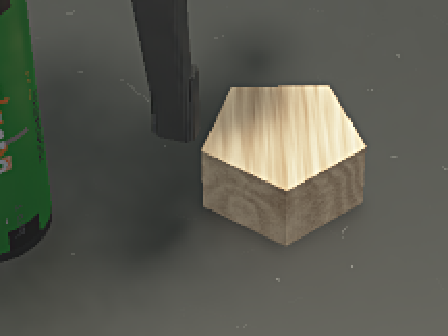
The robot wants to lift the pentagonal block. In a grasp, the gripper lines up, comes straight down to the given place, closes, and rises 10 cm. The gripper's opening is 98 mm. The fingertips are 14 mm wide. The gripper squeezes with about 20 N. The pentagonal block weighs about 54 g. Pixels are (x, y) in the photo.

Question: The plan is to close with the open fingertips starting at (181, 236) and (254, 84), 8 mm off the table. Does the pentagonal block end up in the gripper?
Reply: Yes.
